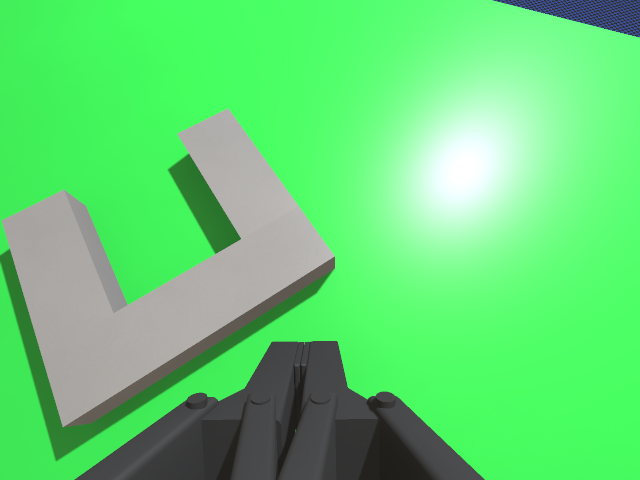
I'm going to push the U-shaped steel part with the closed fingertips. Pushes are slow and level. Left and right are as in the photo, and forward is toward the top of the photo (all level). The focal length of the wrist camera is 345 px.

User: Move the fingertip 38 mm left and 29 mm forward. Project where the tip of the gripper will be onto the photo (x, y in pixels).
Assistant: (211, 290)

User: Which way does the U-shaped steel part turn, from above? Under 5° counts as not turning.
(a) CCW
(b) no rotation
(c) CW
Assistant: b

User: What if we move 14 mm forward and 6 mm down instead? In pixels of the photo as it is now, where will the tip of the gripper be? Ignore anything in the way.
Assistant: (306, 332)

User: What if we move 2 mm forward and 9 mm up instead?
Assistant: (303, 363)

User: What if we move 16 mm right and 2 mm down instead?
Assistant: (350, 370)
